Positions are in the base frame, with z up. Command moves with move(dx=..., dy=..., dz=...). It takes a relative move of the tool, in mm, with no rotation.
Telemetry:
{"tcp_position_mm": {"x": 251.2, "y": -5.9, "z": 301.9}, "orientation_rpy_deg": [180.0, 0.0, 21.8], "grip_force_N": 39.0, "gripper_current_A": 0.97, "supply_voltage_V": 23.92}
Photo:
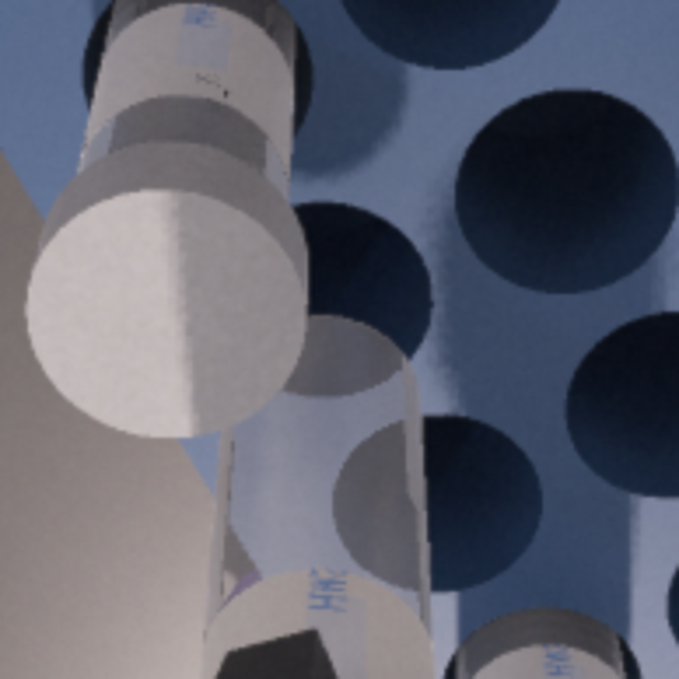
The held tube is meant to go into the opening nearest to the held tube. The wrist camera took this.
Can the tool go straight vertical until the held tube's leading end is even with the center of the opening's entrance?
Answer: move(dx=0.0, dy=0.0, dz=-15.7)
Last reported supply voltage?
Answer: 23.92 V
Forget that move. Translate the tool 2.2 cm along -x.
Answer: move(dx=-22.0, dy=0.0, dz=0.0)
